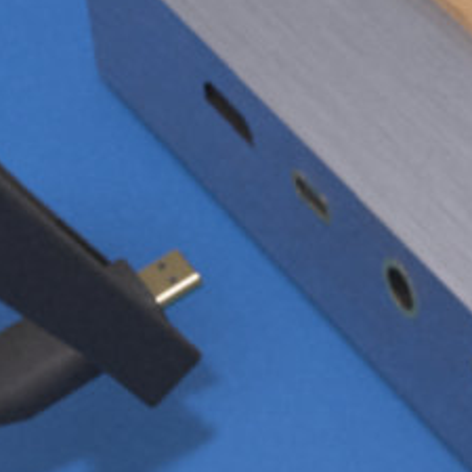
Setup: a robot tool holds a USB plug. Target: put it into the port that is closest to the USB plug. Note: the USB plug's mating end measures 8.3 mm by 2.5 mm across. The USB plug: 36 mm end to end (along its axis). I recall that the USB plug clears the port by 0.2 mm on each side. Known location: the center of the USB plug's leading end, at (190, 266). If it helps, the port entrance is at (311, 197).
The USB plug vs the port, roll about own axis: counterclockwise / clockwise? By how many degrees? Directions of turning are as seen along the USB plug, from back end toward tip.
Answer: Counterclockwise, 2°
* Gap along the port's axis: 19.8 mm
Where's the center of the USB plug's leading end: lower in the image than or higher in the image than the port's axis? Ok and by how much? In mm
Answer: Lower, 2.1 mm
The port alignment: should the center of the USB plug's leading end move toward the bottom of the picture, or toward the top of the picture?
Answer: Up
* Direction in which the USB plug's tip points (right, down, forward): [0.82, -0.53, 0.22]
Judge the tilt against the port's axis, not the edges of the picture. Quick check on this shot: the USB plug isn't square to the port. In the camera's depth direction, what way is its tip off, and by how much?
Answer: Toward the camera, 11°
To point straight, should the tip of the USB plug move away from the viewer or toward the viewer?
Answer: away
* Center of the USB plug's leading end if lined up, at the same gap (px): (188, 251)
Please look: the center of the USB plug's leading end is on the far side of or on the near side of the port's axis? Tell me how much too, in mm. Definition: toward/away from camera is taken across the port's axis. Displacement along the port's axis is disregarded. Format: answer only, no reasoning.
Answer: Far side, 2.2 mm
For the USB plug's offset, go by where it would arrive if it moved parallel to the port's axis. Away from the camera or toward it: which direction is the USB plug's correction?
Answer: Toward the camera.
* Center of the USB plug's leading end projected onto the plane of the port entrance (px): (312, 212)
